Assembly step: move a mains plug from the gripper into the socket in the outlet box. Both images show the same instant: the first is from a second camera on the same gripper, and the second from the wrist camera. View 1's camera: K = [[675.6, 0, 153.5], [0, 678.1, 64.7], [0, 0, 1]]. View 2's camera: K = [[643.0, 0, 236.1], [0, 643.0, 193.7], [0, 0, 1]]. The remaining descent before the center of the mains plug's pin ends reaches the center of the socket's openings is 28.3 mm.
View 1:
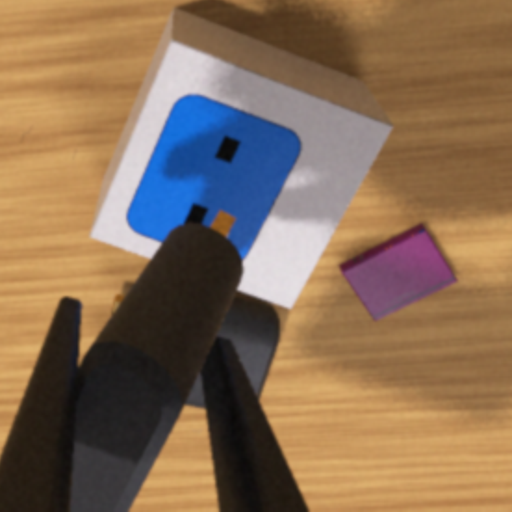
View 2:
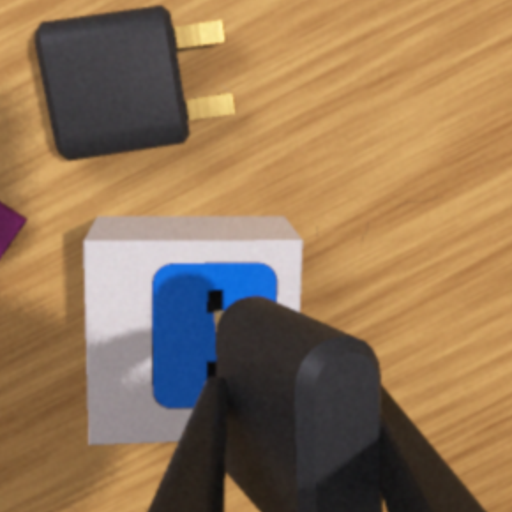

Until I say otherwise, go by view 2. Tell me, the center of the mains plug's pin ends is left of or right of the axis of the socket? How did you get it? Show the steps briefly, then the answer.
Tip at [223, 366], socket at [214, 337]
Gap along the axis ≈ 28.3 mm
Pushed straight in, it lands at [216, 323]
Its miss has a component of 3.7 px right
Scale that way ≈ 3.41 px/mm
Offset = 3.7 / 3.41 = 1.1 mm
Final answer: right
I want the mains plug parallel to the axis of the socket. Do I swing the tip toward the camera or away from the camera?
toward
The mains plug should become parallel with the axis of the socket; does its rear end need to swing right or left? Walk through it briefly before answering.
Tip at [223, 366]
50 mm back along its center line: [330, 448]
If it were straight, that would be at [243, 494]
The difference has a component of 93.6 px right
At about 5.66 px/mm, that's 93.6 / 5.66 = 16.5 mm
Its rear end leans asin(16.5 / 50) = 19° that way, so its tip points left
Final answer: left
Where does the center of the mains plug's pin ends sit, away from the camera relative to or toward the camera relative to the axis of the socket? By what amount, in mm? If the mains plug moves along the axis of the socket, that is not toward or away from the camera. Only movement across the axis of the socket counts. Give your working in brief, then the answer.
View 2: tip at [223, 366], socket at [214, 337]
View 1: tip at [206, 258], socket at [211, 183]
Let g be the gap along the axis, d the offset away from view 2's camera, and s the offset to the right in view 2
s ≈ 1.1 mm
In view 2 it looks 7.3 mm out along the axis: 0.4 g + 0.92 d - 0.01 s = 7.3
In view 1 it looks 17.1 mm out along the axis: 0.49 g - 0.83 d - 0.26 s = 17.1
Solving: g = 28.2 mm, d = -4.3 mm
Final answer: toward, 4.3 mm
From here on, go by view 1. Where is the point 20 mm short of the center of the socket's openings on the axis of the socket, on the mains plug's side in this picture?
[214, 224]
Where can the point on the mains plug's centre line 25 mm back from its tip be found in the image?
[168, 327]
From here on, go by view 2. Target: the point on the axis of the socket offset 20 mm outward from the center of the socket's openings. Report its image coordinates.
[219, 367]
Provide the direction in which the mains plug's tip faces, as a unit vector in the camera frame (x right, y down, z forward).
[-0.40, -0.05, 0.91]
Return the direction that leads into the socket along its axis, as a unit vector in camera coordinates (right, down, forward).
[-0.09, -0.18, 0.98]
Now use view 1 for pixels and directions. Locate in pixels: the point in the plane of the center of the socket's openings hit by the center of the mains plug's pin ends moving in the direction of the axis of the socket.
[204, 196]
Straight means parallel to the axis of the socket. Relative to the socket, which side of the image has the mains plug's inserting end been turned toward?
Right
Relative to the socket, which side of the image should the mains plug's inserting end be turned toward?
Left
